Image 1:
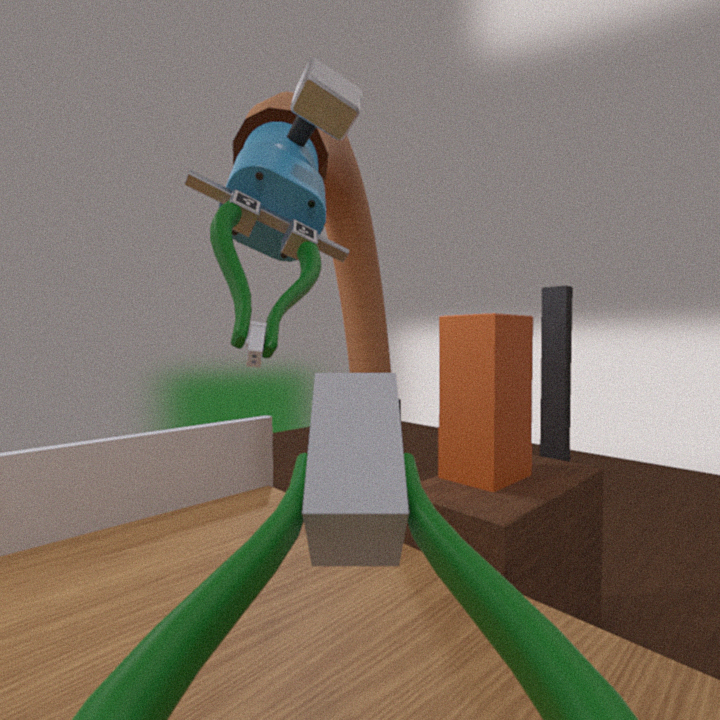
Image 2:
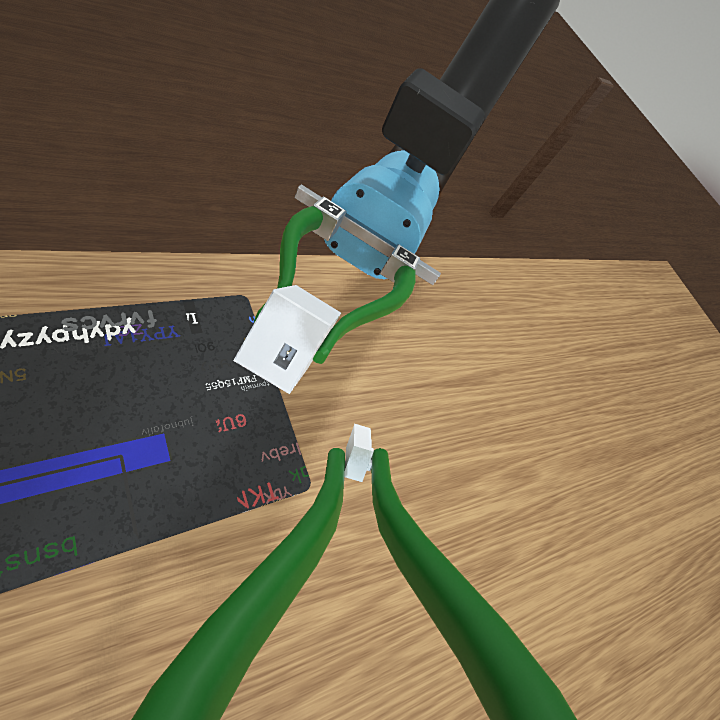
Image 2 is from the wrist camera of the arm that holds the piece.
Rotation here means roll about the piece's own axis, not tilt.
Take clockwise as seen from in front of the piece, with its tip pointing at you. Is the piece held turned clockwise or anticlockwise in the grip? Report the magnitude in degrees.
18 degrees anticlockwise
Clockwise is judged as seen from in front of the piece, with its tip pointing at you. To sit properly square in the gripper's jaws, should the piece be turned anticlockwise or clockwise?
Clockwise
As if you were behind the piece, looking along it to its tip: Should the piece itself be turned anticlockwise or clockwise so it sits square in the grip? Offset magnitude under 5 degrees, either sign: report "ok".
Anticlockwise
